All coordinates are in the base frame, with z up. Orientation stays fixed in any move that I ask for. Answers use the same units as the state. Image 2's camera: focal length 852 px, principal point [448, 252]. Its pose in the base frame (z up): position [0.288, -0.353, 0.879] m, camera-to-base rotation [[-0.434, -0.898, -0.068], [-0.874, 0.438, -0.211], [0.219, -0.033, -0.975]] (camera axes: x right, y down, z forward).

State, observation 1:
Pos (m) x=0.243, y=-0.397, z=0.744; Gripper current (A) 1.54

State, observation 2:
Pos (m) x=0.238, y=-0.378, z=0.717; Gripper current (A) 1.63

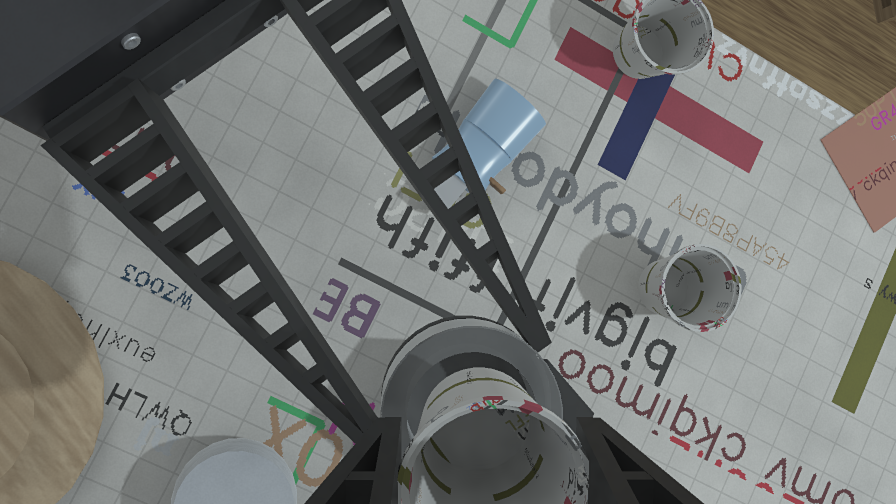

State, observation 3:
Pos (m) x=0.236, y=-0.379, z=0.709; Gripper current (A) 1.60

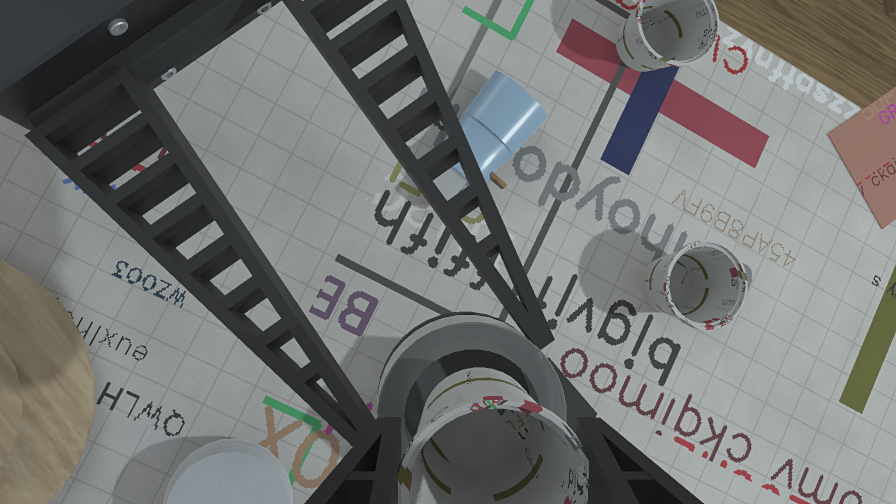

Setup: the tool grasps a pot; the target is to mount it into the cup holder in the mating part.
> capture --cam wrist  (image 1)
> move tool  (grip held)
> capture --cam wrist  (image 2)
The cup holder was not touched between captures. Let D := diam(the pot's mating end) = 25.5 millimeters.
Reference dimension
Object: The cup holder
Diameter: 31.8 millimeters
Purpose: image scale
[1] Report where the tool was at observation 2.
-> x=0.238, y=-0.378, z=0.717
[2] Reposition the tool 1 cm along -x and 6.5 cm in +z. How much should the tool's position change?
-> x=-0.010, y=0.000, z=0.065
